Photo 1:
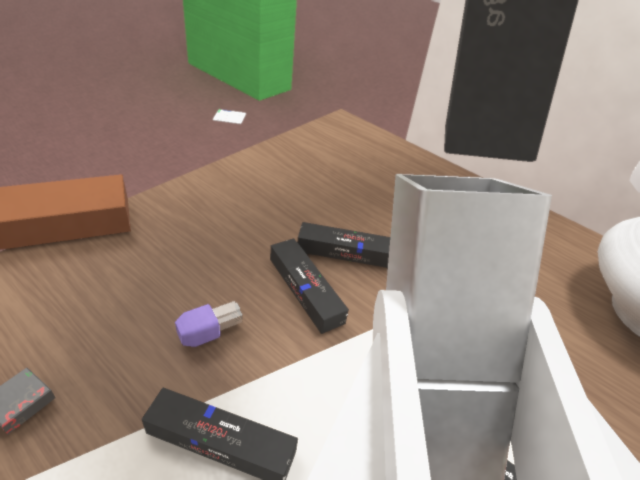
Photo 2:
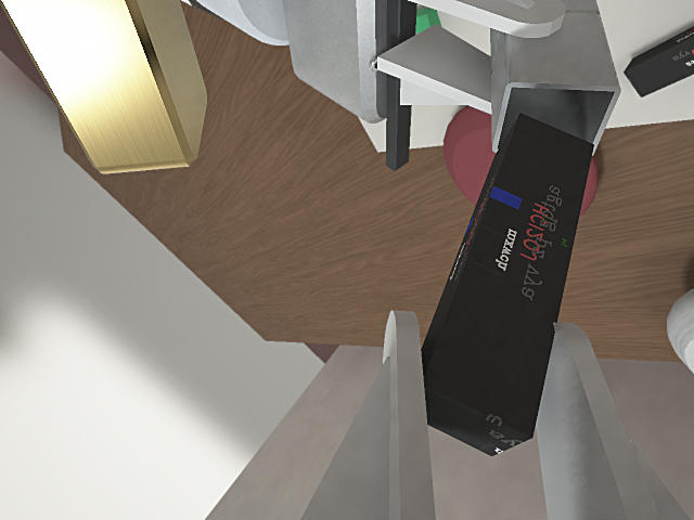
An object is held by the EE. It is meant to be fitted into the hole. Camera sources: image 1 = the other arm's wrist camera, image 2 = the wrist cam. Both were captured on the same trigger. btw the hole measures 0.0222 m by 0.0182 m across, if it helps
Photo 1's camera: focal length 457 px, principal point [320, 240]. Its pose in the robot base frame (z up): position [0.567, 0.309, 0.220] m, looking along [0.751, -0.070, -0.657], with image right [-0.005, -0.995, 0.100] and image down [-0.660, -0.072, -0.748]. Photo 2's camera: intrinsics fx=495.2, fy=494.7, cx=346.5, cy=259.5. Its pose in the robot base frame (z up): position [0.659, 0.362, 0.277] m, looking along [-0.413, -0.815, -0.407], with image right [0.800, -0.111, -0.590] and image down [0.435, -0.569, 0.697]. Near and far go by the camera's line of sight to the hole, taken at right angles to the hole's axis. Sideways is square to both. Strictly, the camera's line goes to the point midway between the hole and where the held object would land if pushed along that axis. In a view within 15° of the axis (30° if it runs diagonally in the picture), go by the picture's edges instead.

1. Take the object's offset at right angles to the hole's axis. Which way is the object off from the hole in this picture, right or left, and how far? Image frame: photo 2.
Left, 3 mm
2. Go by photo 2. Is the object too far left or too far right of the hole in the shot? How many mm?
Left, 3 mm
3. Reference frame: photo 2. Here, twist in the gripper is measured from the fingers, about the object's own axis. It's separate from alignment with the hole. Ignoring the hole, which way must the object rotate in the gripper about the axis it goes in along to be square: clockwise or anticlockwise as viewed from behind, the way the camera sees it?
anticlockwise
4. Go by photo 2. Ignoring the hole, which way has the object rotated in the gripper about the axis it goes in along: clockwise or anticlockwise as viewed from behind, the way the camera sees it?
clockwise
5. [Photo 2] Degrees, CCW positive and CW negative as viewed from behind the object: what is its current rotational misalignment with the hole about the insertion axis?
-14°
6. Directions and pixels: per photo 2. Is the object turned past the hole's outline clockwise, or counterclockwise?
clockwise
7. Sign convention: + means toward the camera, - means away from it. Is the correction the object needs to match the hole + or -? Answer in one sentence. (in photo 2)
The correction is +.
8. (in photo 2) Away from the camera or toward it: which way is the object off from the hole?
away
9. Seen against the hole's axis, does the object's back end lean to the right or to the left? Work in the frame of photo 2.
Left
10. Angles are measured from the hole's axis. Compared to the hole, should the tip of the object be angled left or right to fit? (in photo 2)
Left.
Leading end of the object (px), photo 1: [484, 143]
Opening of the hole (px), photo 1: [463, 183]
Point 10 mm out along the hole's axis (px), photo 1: [470, 126]
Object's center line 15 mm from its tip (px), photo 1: [504, 48]
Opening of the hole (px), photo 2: [551, 122]
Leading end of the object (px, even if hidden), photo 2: [542, 148]
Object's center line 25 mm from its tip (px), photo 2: [520, 223]
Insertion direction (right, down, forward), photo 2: [0.16, -0.79, 0.59]
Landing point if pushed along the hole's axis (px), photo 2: [540, 129]
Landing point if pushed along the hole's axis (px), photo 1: [479, 185]
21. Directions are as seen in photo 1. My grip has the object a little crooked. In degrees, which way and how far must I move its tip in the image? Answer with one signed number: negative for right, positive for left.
-4°
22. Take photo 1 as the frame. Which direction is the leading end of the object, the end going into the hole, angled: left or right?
left
